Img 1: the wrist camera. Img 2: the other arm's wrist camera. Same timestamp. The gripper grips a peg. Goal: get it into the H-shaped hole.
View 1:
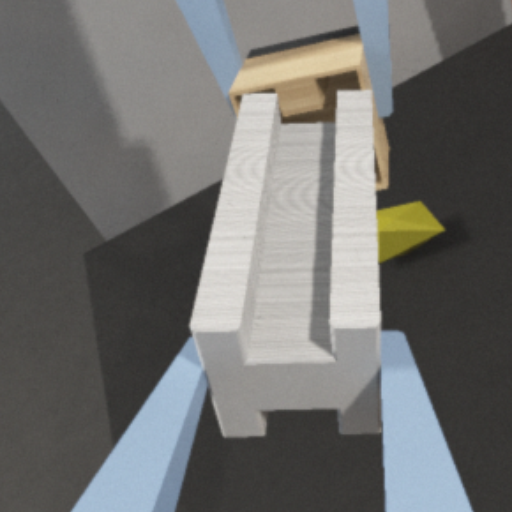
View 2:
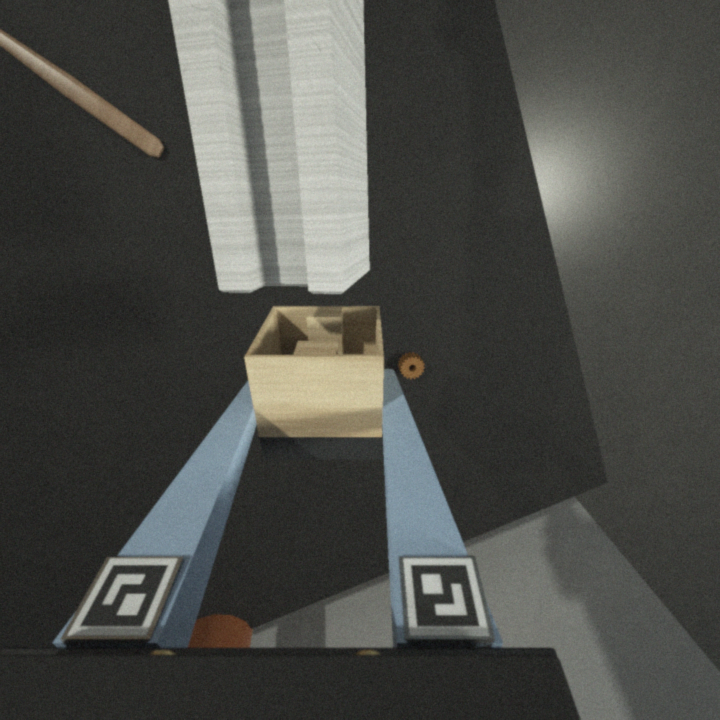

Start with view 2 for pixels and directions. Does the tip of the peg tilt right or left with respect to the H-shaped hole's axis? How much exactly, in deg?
0 degrees
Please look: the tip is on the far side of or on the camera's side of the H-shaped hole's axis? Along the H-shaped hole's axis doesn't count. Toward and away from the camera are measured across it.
camera's side
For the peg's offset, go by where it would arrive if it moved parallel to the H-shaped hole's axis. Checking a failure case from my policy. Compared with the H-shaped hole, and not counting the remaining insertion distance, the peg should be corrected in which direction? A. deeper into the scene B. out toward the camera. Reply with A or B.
A
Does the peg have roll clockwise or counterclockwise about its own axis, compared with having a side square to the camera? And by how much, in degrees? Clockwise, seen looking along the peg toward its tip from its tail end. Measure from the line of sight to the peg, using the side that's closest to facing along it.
21 degrees clockwise
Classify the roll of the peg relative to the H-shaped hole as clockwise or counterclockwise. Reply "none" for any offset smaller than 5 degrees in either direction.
clockwise
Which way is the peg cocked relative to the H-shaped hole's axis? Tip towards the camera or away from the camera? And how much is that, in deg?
7 degrees towards
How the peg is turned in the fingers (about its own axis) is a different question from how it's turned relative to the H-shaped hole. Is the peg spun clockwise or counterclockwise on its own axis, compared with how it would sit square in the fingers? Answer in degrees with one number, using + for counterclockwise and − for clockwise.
0
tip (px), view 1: (312,147)
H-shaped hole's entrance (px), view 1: (311,142)
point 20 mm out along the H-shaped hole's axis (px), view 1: (305,168)
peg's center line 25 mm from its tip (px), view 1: (309,193)
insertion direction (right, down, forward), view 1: [0.04, -0.64, 0.77]
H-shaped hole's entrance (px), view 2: (320,328)
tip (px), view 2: (302,281)
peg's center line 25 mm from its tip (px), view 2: (295,199)
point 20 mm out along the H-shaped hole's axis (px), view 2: (317,275)
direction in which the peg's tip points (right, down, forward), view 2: [0.03, 0.92, 0.39]
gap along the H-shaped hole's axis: 20 mm
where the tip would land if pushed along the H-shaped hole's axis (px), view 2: (307,335)
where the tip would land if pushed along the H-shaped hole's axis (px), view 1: (318,121)
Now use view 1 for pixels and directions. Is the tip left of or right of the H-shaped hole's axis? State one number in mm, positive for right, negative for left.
1
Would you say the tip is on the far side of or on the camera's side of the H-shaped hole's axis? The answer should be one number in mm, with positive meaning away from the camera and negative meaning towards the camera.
-8
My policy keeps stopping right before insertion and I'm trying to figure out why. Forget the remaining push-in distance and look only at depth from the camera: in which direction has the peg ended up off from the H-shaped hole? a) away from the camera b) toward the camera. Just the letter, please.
b
